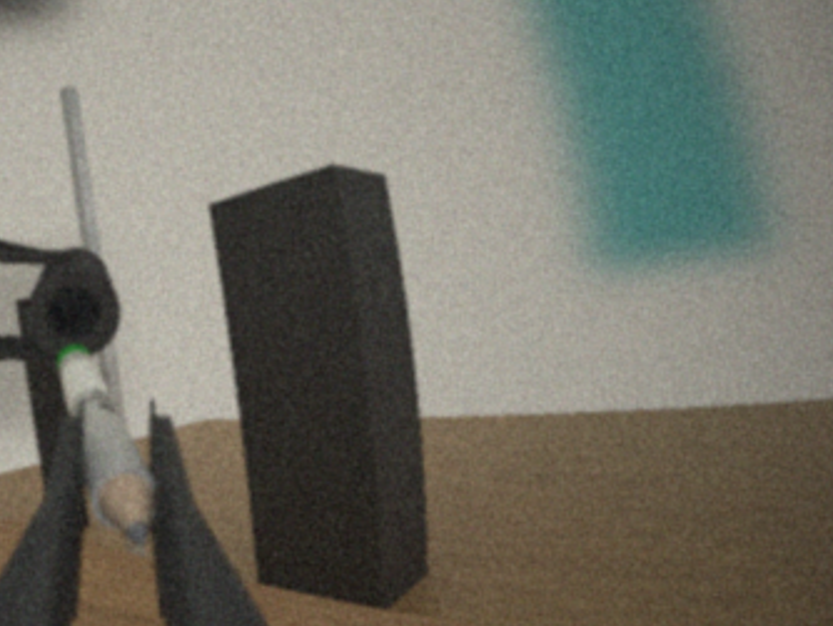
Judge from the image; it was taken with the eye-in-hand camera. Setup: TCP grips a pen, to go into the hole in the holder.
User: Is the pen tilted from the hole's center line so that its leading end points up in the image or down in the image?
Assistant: Down
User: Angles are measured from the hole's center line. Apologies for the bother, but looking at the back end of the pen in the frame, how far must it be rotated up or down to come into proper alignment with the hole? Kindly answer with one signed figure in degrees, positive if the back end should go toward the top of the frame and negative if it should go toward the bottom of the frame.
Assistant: -3°
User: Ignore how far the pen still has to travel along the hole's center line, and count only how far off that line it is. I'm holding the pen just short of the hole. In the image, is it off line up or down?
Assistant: down
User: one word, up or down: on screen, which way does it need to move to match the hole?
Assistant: up
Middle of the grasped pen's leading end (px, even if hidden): (74, 361)
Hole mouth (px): (73, 314)
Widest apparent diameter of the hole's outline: 53 px
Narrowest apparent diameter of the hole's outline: 51 px
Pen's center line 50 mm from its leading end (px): (91, 408)
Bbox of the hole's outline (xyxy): [47, 288, 99, 339]
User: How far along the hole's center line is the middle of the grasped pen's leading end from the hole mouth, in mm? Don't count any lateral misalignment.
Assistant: Unclear from nearly end-on: roughly 0 to 7 mm. A side view would settle it.
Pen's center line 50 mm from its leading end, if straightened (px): (73, 419)
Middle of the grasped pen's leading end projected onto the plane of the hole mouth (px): (74, 360)
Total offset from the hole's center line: 13.8 mm
